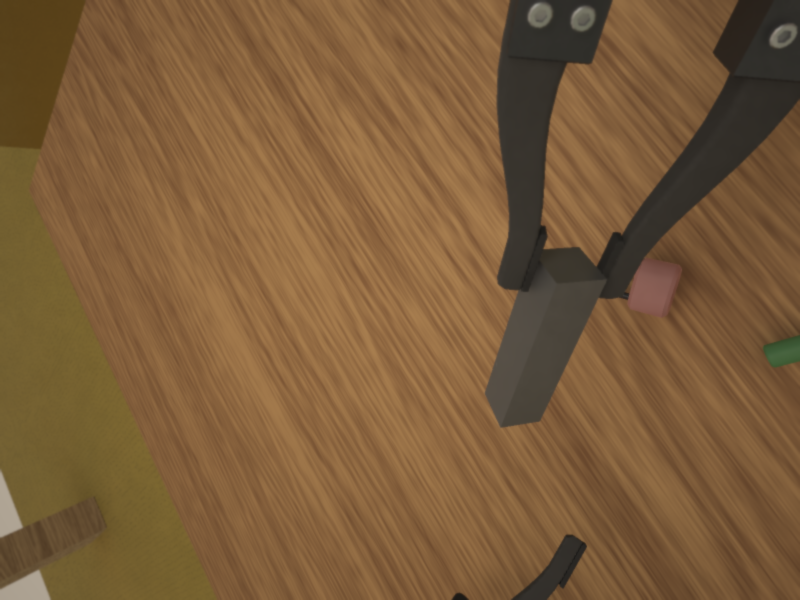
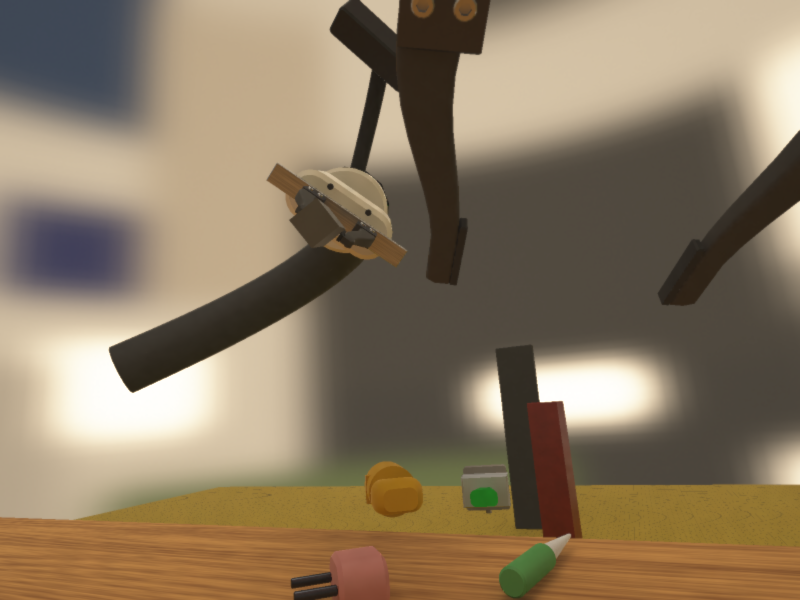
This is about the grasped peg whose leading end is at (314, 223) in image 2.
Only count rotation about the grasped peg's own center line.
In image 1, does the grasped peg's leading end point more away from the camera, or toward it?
away

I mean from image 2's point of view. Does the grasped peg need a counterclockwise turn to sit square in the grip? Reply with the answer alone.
yes

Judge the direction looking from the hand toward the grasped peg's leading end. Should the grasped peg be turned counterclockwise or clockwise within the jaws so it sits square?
clockwise
